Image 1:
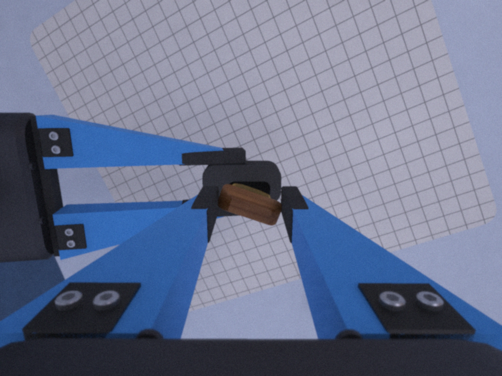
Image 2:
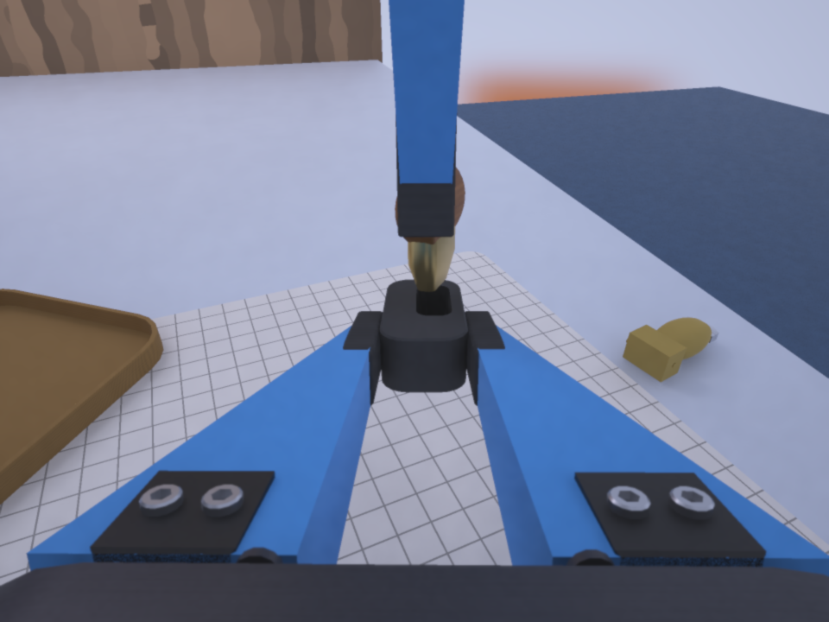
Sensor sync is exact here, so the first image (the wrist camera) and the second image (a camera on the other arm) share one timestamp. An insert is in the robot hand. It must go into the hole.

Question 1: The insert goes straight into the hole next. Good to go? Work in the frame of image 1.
No. Roll the insert 20 degrees counterclockwise, as seen from its back end. Then push it straight in.
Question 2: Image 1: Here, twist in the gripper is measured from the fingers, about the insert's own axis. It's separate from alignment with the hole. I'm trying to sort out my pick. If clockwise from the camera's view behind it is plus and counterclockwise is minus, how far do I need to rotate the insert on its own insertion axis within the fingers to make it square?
-19°
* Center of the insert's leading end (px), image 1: [249, 191]
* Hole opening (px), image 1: [249, 190]
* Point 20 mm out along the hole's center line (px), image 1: [249, 198]
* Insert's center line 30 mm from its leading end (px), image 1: [249, 205]
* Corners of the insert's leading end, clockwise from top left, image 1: [239, 183], [263, 191], [260, 200], [236, 192]
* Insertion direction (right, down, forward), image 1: [-0.01, -0.25, 0.97]
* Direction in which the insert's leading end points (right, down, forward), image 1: [-0.01, -0.25, 0.97]
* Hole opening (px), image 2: [433, 299]
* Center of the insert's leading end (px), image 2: [432, 283]
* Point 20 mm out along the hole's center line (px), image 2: [433, 243]
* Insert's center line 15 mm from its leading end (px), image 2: [432, 240]
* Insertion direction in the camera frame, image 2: [0.01, 0.92, 0.39]
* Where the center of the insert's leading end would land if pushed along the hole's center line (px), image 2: [432, 298]
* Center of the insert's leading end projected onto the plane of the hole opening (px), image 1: [249, 189]
